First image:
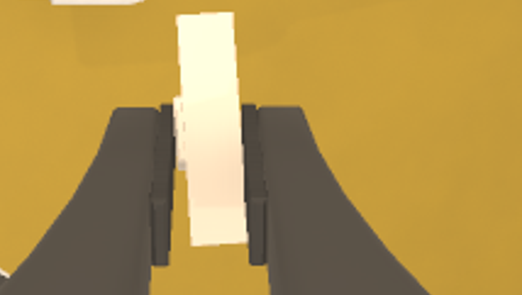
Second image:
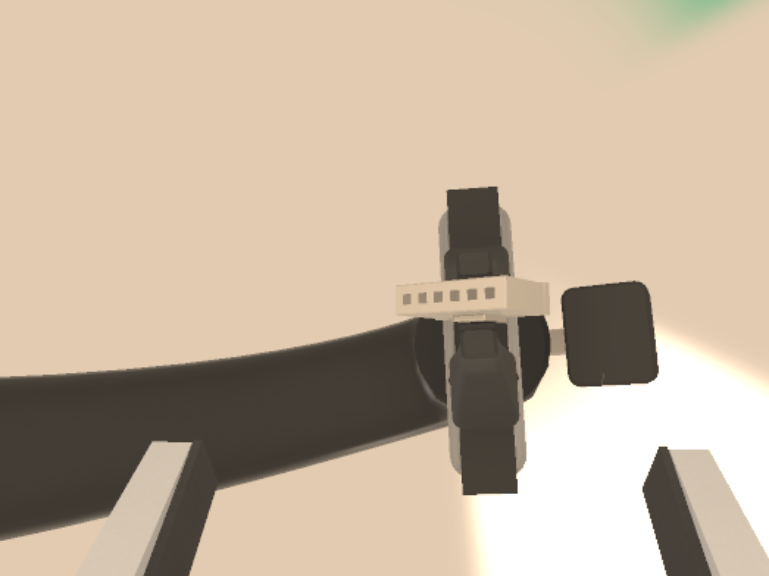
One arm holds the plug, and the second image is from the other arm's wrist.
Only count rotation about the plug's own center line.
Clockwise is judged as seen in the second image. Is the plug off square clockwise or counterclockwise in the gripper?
Clockwise
